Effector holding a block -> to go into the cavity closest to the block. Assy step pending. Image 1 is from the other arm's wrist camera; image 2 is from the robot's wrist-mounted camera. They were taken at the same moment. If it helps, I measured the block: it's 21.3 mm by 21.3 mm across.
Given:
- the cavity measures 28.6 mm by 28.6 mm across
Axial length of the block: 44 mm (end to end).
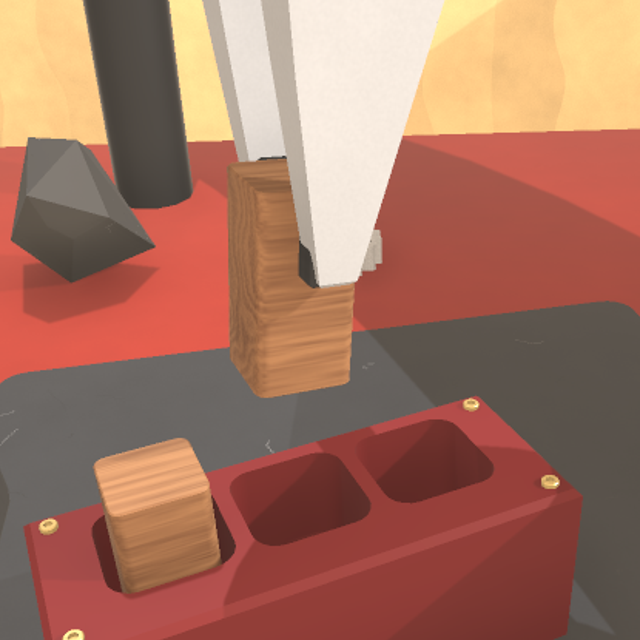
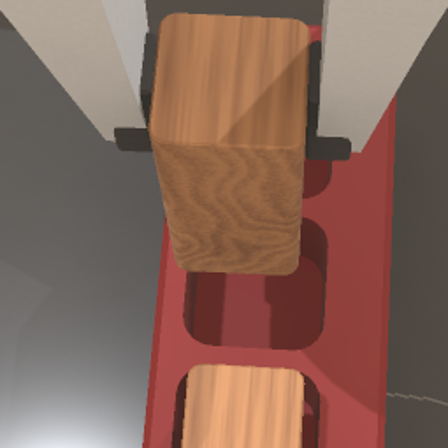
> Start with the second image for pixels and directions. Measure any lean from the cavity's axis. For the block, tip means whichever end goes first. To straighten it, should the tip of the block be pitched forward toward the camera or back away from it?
The tip should be pitched back away from the camera.
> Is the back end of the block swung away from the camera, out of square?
Yes
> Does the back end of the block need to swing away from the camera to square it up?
No
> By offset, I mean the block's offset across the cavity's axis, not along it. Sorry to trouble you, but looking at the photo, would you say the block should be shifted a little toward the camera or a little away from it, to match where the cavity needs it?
toward
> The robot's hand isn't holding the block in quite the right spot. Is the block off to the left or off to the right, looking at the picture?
It's off to the left.
